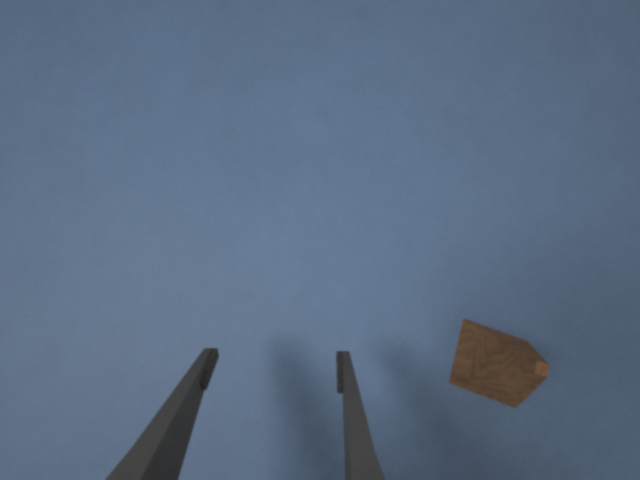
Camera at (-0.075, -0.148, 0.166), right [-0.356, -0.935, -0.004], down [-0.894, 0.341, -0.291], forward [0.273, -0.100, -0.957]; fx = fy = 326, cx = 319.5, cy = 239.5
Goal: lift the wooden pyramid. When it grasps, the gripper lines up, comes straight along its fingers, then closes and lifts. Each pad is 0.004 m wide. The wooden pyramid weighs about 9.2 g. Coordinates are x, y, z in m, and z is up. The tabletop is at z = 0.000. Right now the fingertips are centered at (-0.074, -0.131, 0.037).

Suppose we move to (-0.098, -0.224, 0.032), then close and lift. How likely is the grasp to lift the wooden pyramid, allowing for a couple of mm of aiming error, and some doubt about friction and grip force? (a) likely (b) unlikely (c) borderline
c
